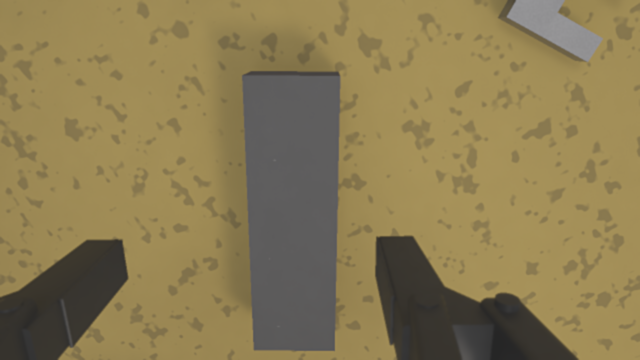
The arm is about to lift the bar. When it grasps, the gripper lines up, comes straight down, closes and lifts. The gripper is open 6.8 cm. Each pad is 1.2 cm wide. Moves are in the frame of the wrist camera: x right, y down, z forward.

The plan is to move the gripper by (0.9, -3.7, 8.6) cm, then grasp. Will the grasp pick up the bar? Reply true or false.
true

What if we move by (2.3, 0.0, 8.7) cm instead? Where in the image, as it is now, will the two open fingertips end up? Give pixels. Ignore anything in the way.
(254, 226) and (402, 224)

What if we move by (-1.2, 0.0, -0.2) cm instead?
(78, 260) and (331, 257)
